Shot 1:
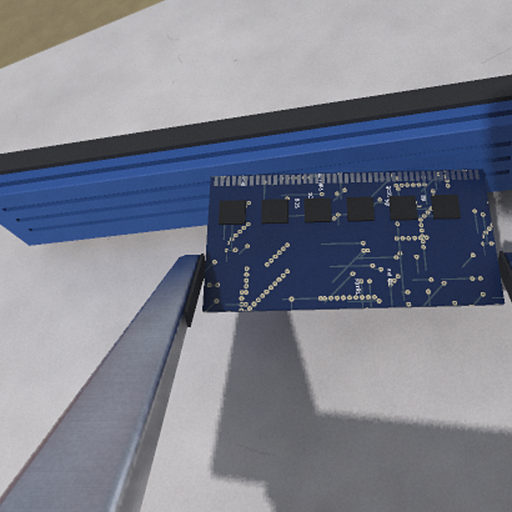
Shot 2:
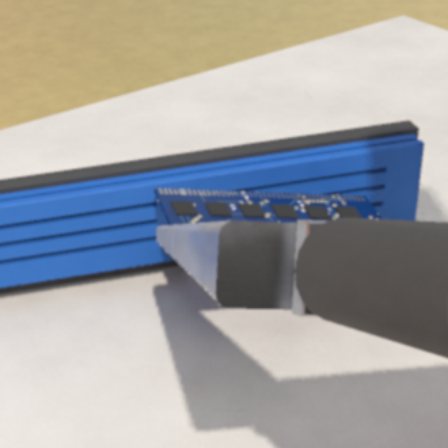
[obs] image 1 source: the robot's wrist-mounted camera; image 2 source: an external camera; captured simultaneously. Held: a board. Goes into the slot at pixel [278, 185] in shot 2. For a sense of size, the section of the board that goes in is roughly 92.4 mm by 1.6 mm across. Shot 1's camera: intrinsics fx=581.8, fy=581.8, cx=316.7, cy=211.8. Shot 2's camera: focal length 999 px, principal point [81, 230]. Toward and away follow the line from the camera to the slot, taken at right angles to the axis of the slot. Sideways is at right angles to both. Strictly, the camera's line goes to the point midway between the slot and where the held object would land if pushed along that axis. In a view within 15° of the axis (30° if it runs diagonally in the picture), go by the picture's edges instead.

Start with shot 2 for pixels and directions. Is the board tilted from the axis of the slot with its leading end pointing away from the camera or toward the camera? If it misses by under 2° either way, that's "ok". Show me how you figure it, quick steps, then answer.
If it were straight, the board would be seen about 35° from end-on
It's seen about 41° from end-on
Its back end leans 41 - 35 = 6° away from the camera, so its leading end points toward the camera
=> Toward

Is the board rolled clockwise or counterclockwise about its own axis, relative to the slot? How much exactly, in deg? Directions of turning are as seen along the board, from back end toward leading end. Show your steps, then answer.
Across its leading end, its midline runs from [159, 189] to [359, 196]
Matched to the slot, that would run from [157, 209] to [365, 177]
So it's rolled about 13° clockwise
=> Clockwise, 13°
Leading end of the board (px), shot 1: [346, 173]
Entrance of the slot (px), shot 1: [368, 162]
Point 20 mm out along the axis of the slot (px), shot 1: [370, 211]
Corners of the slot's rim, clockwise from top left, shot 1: [242, 176], [506, 141], [506, 146], [244, 180]
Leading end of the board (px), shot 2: [262, 193]
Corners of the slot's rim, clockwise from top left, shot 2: [171, 199], [383, 167], [382, 172], [171, 204]
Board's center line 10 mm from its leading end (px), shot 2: [271, 207]
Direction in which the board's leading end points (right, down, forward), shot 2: [-0.20, -0.60, 0.78]
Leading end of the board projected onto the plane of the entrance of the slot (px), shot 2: [260, 189]
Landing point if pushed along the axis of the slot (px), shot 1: [346, 165]

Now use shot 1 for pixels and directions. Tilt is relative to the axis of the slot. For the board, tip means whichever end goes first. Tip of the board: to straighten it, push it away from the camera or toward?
Away

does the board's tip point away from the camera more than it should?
no
